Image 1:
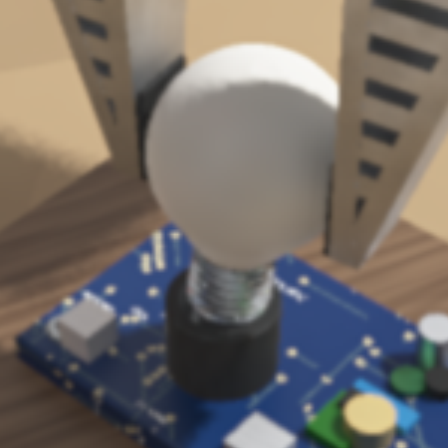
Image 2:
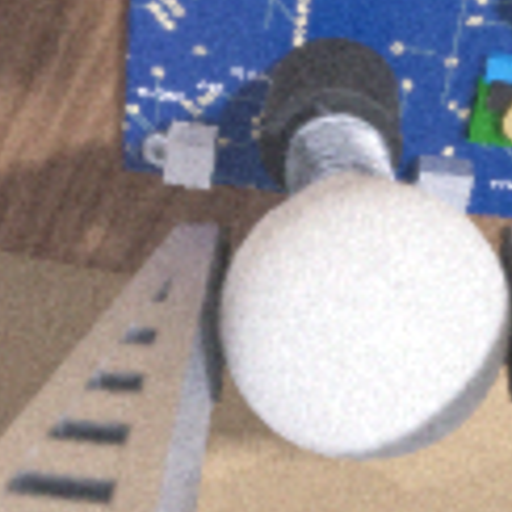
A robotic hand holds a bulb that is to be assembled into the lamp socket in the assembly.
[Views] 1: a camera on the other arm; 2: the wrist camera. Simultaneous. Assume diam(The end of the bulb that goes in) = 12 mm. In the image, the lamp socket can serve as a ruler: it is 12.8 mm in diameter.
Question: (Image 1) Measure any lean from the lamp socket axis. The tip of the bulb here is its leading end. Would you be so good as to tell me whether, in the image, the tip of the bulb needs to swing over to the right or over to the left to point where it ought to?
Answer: It needs to swing 5.6° over to the right.

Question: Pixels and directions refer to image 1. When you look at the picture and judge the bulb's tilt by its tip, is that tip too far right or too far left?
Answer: The tip is too far left.

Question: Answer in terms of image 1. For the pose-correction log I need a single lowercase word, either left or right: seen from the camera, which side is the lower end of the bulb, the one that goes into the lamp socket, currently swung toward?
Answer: left

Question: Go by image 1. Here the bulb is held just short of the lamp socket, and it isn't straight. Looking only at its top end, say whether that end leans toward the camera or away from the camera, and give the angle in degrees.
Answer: Toward the camera, 4.4°
